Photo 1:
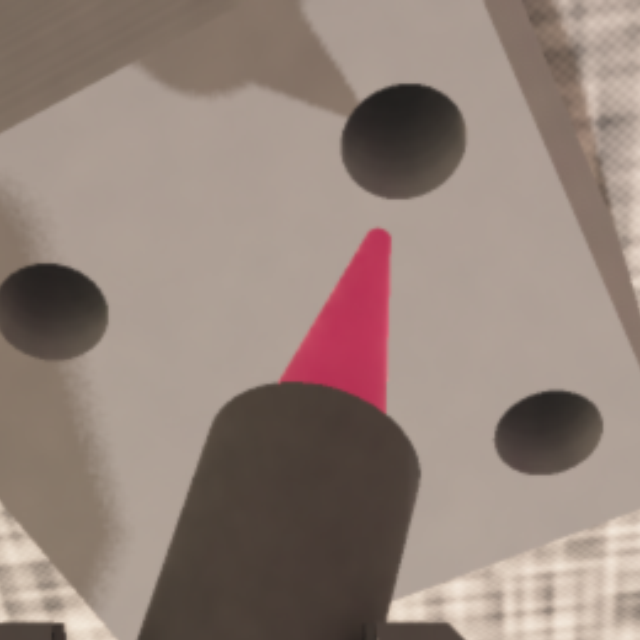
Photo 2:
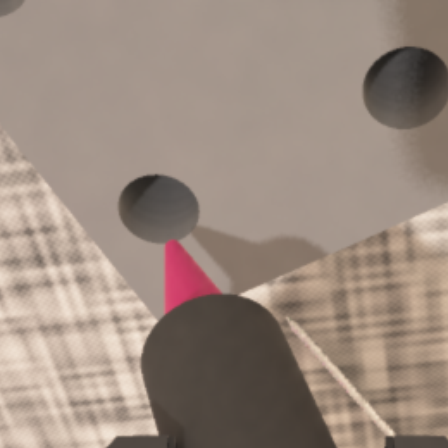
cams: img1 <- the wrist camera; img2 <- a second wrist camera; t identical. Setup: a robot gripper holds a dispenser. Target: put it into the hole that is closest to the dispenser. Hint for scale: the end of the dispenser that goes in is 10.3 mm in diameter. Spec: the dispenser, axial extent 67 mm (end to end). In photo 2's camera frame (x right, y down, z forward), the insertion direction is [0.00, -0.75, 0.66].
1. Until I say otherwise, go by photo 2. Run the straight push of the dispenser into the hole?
Not yet. Swing the dispenser's back end 13 degrees left and 10 degrees farther from the camera, pivoting on its leading end. Move the dispenser 2.3 mm left and 2.6 mm farther from the camera. Then guide it straight in.
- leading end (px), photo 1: (378, 238)
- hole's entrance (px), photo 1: (403, 143)
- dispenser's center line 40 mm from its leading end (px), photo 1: (267, 617)
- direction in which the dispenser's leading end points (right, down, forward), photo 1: [0.24, -0.81, 0.54]
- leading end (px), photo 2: (172, 247)
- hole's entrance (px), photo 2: (158, 210)
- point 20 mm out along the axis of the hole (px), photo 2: (147, 306)
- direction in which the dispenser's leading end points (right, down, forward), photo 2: [-0.24, -0.64, 0.73]
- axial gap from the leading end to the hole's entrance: 11.1 mm
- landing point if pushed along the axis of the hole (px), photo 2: (178, 195)
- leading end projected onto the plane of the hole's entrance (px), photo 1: (370, 166)
